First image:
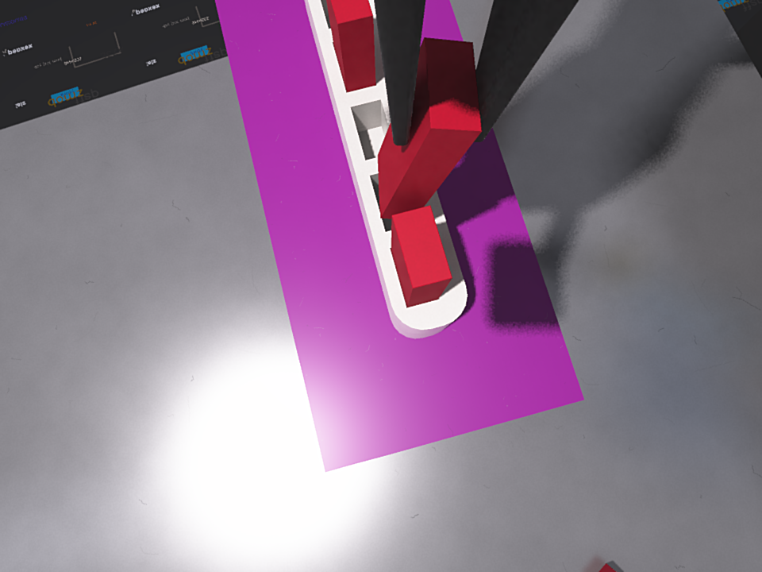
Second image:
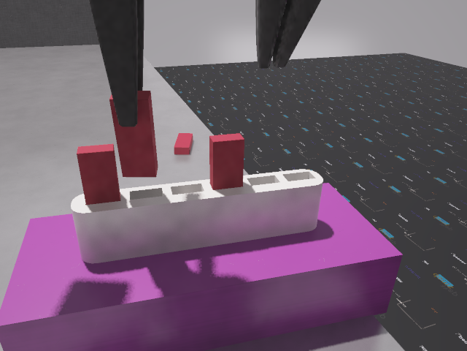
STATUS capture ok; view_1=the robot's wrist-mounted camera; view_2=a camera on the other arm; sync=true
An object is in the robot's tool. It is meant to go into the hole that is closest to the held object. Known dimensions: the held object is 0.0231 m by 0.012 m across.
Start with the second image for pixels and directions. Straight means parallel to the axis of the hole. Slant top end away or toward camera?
away

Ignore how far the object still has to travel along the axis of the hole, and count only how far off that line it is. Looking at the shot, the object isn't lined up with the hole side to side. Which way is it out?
Left

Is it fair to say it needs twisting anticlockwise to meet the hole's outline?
Yes

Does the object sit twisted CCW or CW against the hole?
It sits twisted 12° CW.

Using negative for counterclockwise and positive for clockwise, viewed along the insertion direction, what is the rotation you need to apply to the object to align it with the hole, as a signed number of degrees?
-12°
